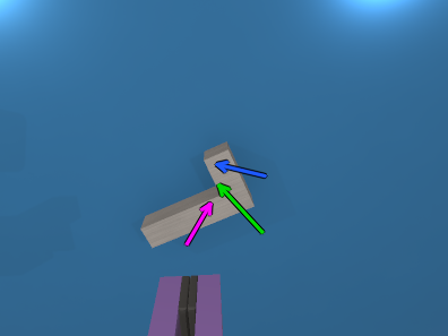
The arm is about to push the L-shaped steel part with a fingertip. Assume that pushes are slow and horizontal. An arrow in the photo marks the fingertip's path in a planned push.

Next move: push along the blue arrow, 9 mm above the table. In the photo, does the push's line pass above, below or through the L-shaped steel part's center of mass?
Above it

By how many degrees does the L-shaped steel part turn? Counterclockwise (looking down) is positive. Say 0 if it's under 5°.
22
